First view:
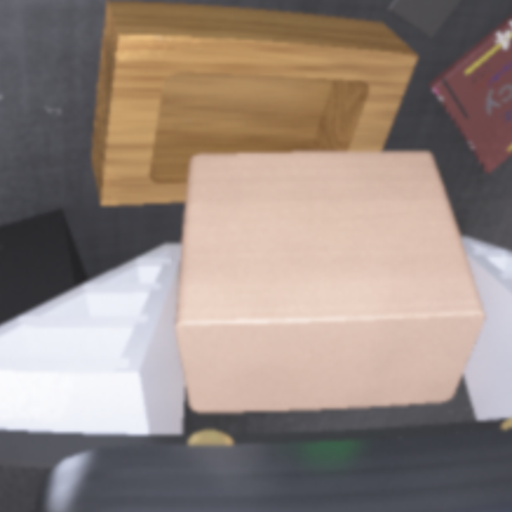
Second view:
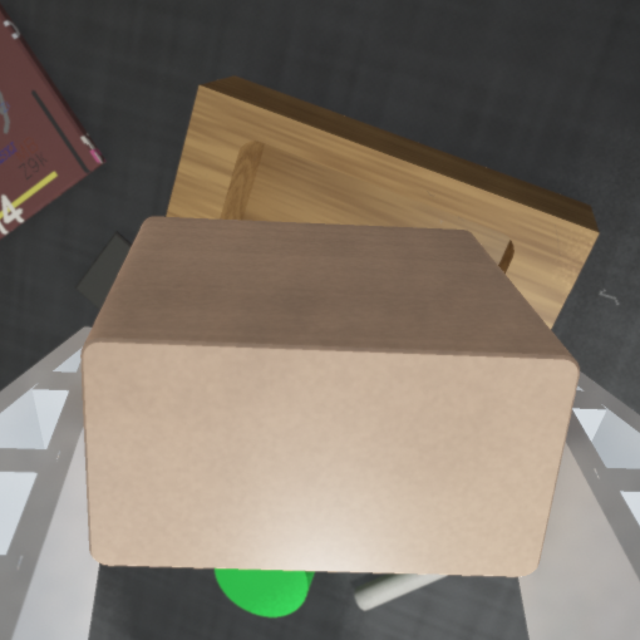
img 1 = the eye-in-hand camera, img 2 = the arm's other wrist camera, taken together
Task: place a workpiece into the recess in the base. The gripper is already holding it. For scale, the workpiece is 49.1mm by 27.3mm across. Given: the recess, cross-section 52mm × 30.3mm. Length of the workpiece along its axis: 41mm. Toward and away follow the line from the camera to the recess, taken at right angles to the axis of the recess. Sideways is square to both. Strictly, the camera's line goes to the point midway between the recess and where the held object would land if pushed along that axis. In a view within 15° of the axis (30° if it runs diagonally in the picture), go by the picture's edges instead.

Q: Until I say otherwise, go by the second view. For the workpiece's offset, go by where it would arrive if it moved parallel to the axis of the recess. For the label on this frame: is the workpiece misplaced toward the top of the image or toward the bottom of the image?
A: Top
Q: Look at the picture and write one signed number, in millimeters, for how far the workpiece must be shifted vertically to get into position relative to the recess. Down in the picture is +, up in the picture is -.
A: +1.0 mm
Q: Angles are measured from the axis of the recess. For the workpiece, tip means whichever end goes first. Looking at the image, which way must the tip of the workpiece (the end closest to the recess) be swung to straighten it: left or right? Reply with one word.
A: right
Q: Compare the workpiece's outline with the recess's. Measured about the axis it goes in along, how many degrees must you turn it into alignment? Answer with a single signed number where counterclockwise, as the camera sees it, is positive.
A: -14 degrees
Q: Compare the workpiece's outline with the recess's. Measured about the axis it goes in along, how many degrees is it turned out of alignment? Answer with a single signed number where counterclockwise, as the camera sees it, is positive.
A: +14 degrees
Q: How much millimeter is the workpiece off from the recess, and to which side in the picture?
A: 1.6 mm to the left
